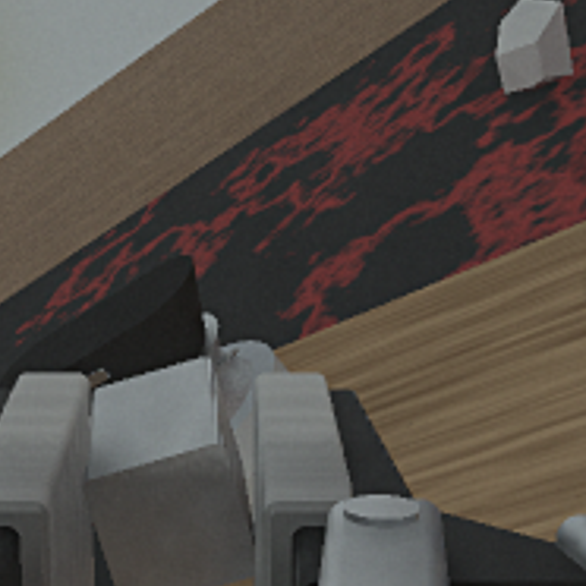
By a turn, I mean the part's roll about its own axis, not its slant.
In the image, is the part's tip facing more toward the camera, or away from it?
away
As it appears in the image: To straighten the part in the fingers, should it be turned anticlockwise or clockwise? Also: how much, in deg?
16° clockwise
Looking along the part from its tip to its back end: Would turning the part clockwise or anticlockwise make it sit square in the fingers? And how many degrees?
16° anticlockwise
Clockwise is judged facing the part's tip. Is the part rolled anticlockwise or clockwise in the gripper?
clockwise
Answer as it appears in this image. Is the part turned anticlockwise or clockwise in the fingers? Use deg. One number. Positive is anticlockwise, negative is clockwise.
16
